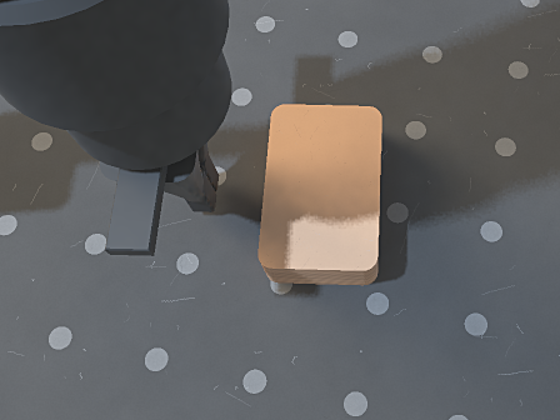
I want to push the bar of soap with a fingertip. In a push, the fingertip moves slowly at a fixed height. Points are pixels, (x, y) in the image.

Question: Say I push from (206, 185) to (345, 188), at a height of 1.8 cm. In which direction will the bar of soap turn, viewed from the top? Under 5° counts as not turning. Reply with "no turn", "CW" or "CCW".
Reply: no turn
